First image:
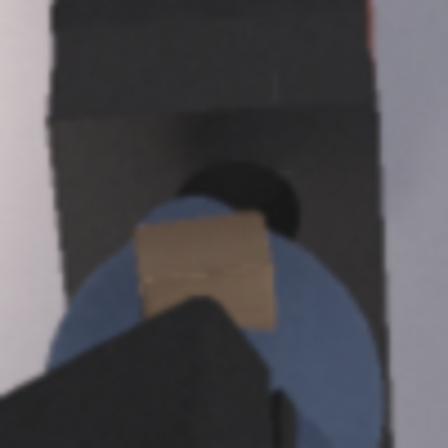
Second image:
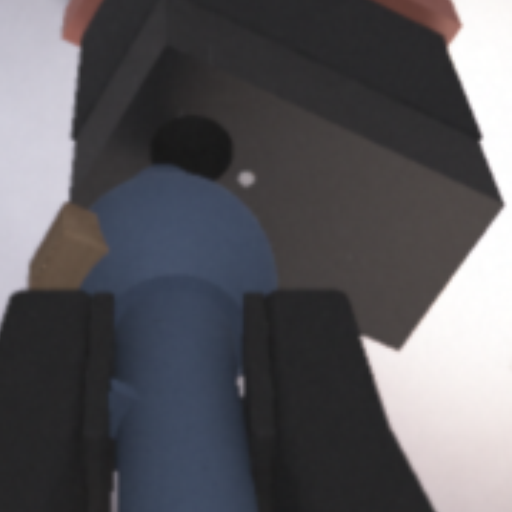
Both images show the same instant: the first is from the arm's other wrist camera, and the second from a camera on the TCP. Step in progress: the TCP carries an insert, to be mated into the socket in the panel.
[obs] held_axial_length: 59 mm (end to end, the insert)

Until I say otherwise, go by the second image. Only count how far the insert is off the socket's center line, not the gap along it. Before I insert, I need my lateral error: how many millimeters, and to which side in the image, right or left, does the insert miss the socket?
4 mm, left

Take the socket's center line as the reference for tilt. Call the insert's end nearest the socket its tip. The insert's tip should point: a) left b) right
b

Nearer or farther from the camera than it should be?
farther

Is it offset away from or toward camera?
Away

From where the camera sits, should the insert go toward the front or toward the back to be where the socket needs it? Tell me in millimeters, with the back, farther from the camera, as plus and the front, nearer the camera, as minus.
-2 mm

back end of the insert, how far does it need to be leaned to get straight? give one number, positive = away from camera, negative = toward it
+4.1°

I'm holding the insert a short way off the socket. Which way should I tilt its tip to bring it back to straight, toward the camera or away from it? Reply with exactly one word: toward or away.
toward
